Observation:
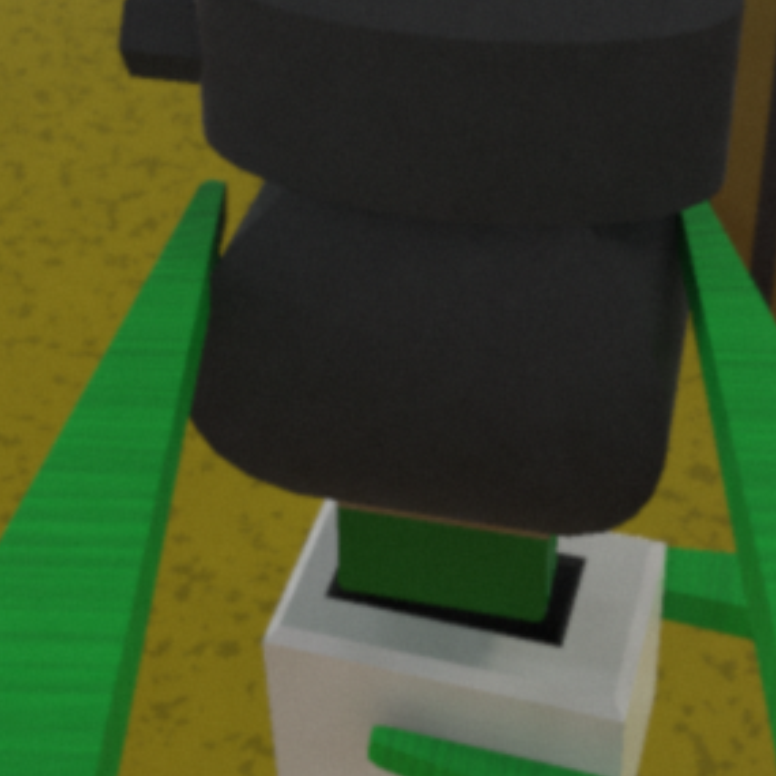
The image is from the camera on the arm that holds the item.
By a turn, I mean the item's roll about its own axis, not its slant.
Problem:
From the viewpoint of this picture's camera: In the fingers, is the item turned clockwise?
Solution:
yes
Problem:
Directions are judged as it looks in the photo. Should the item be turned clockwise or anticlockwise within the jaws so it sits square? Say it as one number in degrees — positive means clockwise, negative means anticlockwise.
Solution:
-11
